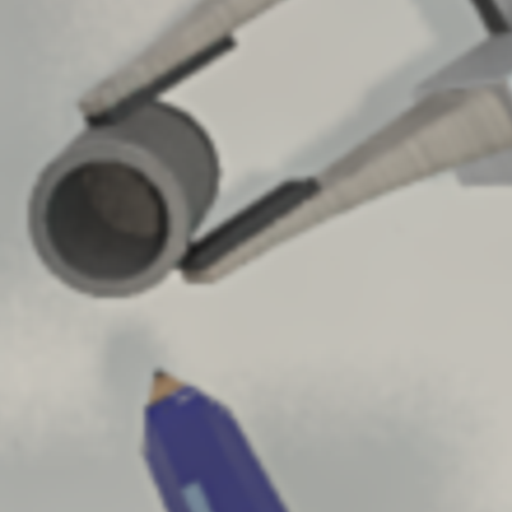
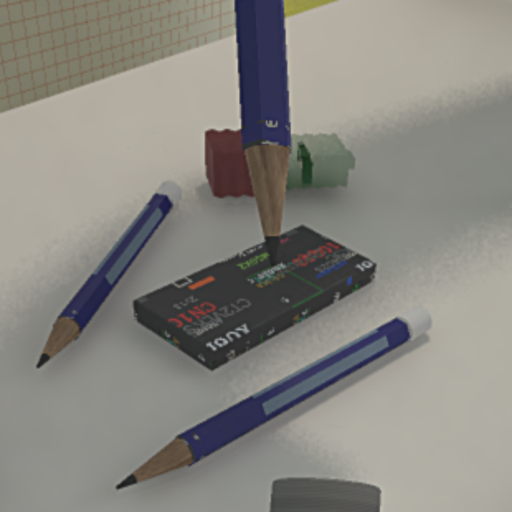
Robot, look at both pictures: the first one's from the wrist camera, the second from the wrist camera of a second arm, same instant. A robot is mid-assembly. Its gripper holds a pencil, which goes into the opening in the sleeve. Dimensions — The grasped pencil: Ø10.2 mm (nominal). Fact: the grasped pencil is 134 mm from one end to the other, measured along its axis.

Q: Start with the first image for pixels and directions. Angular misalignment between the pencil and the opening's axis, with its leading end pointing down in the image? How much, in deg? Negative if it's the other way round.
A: 1
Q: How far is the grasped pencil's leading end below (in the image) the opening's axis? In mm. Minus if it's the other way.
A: 8.7
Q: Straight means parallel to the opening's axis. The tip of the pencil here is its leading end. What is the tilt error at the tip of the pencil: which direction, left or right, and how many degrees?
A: Left, 16°
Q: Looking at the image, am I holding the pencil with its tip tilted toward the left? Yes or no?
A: Yes
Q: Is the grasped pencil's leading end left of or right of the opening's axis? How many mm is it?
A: 12.5 mm right
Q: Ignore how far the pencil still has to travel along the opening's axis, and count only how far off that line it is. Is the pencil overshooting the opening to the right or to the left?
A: right
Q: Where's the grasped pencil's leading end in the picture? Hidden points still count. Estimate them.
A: (158, 374)
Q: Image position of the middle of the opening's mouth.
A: (107, 221)
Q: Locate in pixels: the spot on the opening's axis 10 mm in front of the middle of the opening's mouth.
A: (94, 238)
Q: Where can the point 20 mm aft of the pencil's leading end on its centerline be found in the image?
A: (182, 423)
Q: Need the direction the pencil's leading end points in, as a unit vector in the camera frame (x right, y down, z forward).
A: [-0.27, -0.28, 0.92]
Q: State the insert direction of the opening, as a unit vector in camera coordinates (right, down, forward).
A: [0.01, -0.30, 0.95]
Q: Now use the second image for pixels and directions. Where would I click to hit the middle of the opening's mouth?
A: (327, 485)
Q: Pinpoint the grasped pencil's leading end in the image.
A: (273, 266)
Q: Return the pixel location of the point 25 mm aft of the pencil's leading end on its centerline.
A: (266, 138)
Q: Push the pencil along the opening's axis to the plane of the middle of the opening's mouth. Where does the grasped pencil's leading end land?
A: (252, 475)
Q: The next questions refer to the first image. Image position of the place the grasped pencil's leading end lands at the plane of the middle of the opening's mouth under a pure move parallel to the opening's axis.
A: (206, 286)
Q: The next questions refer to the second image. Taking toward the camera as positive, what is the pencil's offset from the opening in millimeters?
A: 5.7 mm
